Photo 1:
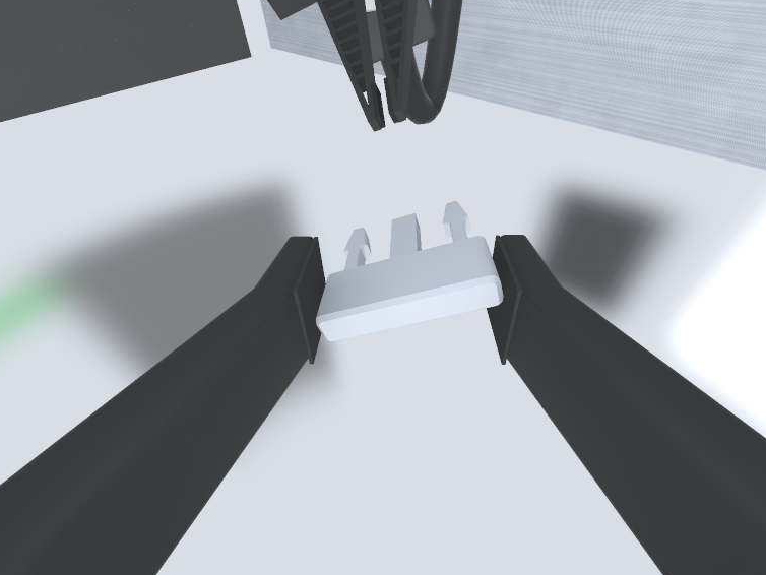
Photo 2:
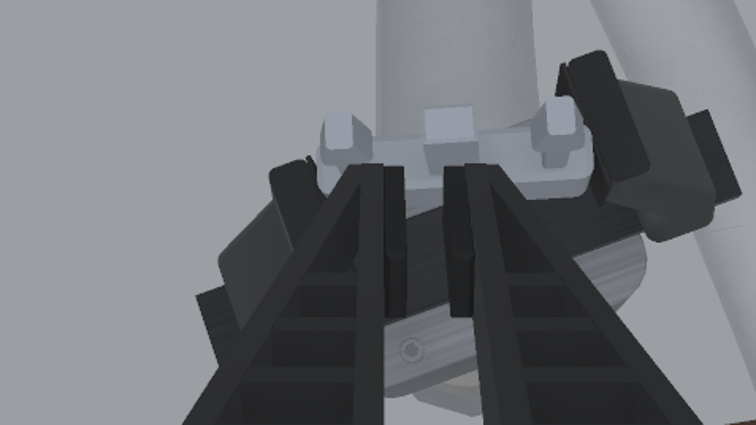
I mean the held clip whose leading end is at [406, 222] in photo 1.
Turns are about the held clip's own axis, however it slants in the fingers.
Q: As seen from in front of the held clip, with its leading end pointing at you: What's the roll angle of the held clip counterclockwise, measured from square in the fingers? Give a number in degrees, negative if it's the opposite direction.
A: -17
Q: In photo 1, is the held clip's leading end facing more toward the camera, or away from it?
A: Away
